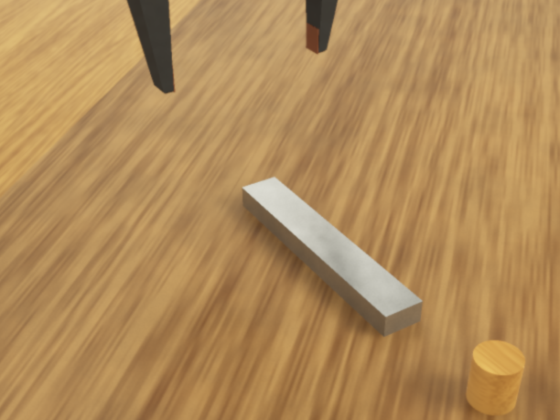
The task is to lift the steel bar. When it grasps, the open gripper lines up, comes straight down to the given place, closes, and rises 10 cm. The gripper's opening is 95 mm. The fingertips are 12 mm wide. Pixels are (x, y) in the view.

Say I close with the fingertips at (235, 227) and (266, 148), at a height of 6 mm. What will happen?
A finger catches its edge, and pushes it aside.
